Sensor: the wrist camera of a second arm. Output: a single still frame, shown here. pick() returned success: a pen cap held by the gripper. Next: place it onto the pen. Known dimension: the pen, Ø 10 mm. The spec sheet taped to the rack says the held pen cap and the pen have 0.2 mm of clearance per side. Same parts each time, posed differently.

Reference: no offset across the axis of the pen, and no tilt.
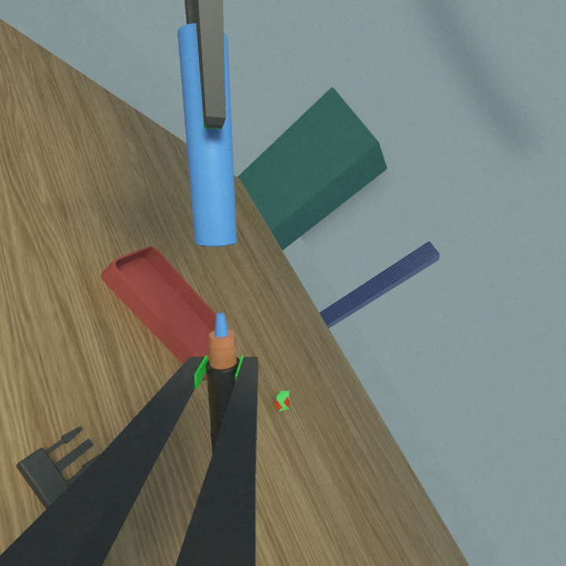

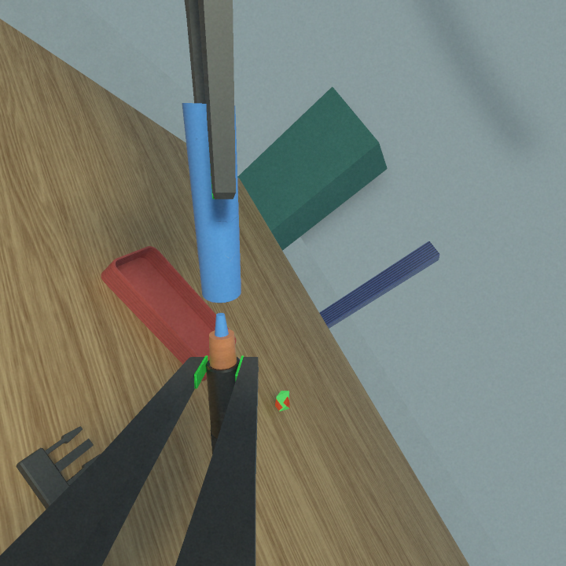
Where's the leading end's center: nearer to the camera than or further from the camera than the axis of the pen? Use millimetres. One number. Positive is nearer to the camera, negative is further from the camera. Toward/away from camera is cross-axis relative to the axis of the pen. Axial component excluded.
-2
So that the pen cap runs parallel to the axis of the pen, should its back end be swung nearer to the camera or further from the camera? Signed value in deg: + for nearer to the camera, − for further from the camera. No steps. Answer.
-13
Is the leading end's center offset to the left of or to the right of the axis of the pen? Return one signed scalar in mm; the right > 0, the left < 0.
1
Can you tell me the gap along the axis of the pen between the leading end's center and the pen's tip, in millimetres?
7

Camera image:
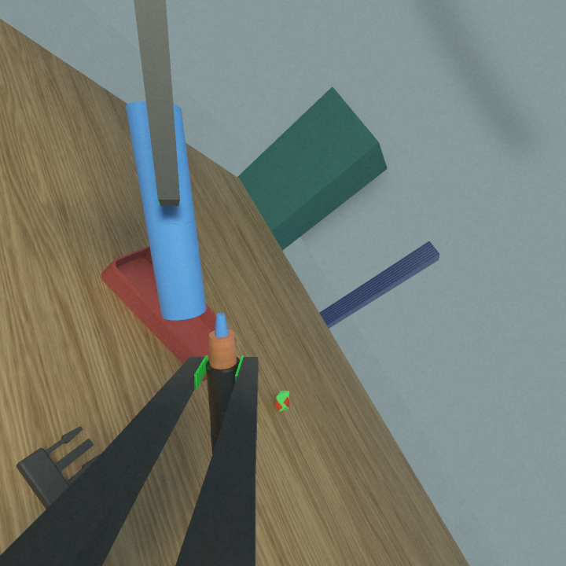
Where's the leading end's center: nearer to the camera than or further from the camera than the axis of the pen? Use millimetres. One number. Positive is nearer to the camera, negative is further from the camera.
7
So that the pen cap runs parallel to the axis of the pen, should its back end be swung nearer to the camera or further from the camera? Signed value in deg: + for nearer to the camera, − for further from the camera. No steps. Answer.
0
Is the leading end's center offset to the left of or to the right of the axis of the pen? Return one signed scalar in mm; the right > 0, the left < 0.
-12
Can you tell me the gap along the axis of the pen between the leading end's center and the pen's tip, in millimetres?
5

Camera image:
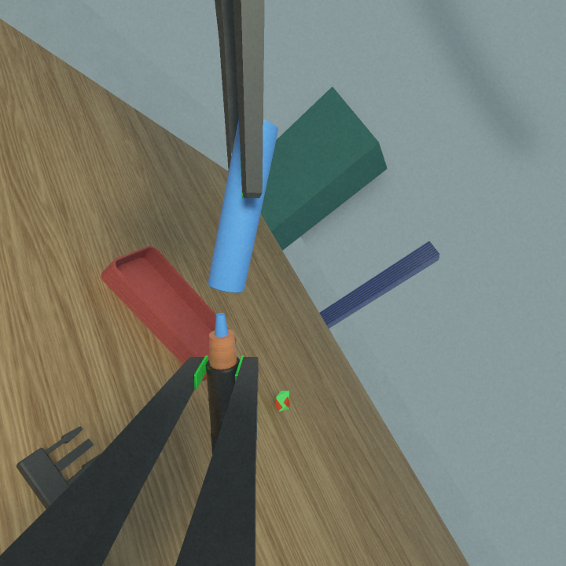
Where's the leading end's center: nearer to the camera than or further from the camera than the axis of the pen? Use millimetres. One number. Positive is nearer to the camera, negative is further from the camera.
-7
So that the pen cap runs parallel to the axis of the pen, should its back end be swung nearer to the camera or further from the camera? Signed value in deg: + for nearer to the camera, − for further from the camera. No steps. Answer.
2
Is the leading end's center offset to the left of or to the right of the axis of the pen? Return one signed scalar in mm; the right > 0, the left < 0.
3
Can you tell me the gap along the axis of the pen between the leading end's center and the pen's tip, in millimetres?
8

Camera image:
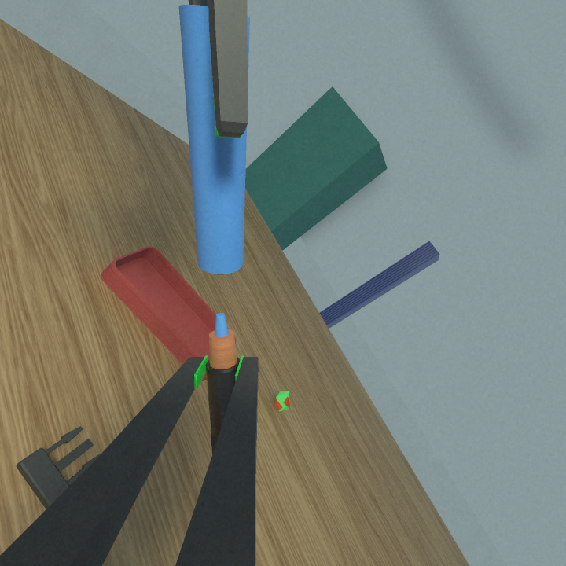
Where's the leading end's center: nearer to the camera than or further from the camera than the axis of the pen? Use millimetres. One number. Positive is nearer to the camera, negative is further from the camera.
10
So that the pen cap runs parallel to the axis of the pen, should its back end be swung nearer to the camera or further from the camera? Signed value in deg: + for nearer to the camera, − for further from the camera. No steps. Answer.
-20
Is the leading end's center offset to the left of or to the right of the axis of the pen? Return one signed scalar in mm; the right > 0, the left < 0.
1
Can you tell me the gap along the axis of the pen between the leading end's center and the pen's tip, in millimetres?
21

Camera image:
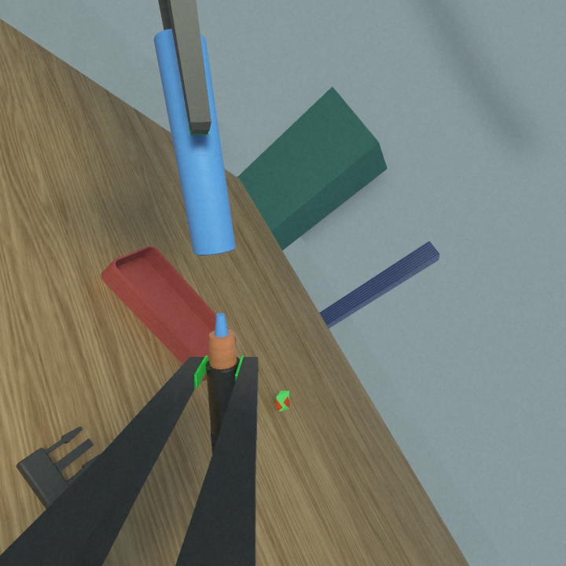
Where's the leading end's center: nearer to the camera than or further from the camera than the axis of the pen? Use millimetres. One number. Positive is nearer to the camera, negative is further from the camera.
2
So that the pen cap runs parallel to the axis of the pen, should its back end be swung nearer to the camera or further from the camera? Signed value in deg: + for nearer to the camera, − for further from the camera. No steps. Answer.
0
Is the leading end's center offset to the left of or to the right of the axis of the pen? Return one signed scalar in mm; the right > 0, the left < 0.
-1
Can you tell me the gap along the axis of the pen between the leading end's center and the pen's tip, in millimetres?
23

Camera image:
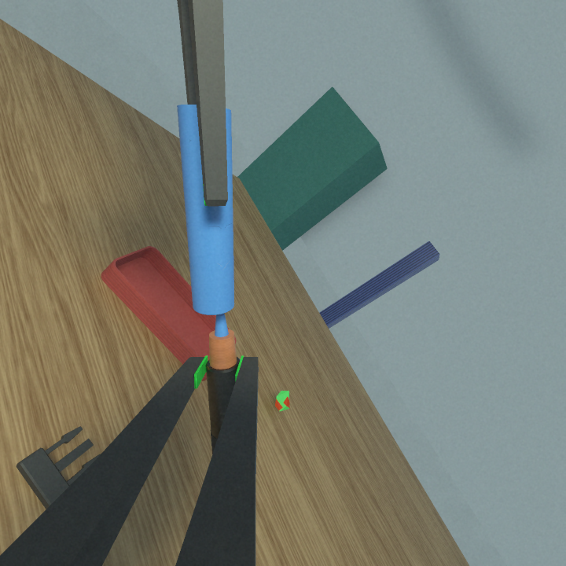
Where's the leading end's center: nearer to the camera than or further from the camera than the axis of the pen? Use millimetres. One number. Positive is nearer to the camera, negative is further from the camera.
4
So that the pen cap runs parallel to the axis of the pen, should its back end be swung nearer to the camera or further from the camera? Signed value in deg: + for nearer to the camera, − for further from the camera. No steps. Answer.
-8
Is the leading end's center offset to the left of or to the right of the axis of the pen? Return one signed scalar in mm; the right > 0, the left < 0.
-2
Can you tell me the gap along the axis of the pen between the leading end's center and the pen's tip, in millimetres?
5

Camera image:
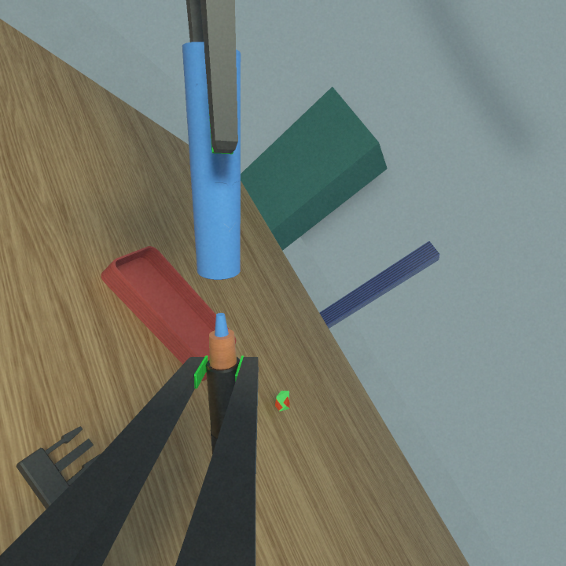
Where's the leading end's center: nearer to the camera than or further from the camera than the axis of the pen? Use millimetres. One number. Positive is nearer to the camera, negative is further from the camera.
5
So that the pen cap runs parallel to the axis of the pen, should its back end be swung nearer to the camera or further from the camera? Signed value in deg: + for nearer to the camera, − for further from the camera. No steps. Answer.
-10
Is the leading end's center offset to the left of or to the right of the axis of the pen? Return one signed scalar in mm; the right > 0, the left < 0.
0
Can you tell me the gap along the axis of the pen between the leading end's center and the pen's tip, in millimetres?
17
